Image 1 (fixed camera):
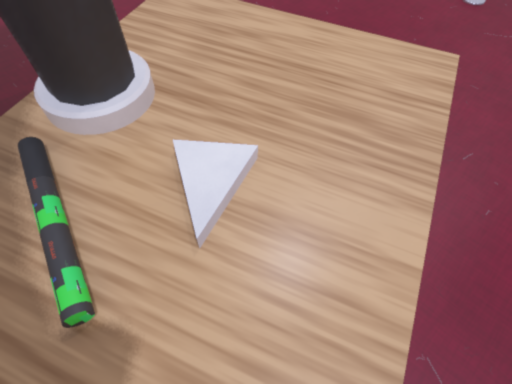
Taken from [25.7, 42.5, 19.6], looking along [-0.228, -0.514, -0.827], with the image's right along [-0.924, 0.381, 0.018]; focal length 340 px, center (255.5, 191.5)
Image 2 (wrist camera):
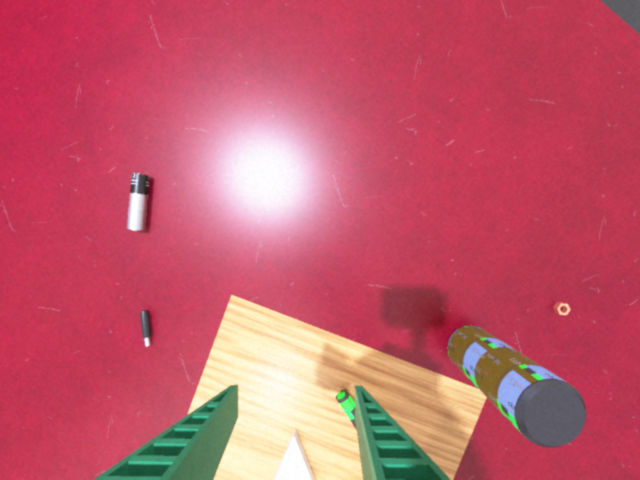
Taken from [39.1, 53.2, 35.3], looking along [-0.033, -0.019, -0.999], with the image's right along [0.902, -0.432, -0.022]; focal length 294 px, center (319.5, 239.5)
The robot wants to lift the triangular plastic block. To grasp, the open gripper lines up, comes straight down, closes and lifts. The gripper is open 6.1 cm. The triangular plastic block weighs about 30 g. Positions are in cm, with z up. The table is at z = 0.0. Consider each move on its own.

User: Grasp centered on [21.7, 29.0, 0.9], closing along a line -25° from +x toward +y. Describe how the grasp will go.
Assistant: A finger hits the triangular plastic block on the way in.

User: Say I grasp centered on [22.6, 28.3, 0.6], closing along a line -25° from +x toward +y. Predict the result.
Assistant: It's held firmly, and lifts cleanly.

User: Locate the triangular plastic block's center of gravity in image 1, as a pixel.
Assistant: [210, 176]

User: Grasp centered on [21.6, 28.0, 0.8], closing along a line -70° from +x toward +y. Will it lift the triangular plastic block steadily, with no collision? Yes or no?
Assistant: No

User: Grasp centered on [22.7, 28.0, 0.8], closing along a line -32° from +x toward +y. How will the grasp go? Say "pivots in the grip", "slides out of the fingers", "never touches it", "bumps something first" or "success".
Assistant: success

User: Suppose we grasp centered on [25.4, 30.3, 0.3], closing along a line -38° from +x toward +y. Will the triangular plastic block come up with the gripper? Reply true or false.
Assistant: true

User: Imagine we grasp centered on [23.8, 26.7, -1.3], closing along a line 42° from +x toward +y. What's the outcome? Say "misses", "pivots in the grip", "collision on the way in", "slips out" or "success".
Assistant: collision on the way in

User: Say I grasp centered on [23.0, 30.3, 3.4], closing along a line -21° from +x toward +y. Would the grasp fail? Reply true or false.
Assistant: true
